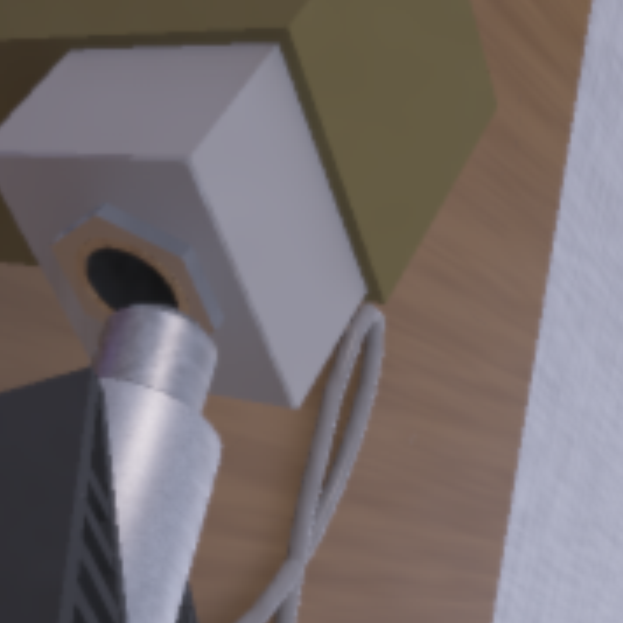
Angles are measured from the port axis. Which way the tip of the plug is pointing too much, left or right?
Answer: It points too much to the left.
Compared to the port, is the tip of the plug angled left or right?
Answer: Left.
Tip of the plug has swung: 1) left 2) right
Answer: 1
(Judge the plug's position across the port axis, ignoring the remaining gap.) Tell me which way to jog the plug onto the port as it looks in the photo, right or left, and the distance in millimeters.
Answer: Left, 6.5 millimeters
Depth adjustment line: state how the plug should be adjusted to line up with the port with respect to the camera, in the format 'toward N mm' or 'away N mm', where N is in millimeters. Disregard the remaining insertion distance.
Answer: away 15.8 mm
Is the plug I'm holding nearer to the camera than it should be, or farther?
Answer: It's nearer than it should be.
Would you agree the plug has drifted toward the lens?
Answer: Yes
